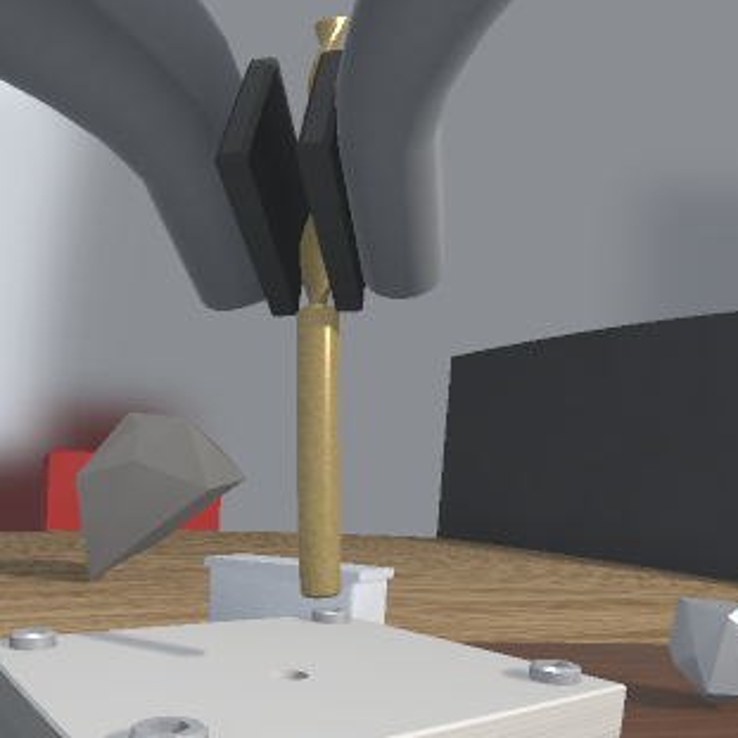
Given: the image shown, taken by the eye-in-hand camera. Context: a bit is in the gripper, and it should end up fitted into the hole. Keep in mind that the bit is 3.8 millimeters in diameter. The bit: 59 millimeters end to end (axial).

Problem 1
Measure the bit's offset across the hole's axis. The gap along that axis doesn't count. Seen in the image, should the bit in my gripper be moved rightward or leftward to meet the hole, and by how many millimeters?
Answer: Leftward, 2.9 mm

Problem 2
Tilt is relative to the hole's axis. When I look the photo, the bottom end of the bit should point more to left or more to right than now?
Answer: left

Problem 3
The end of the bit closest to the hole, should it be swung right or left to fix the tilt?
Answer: It should be swung left.
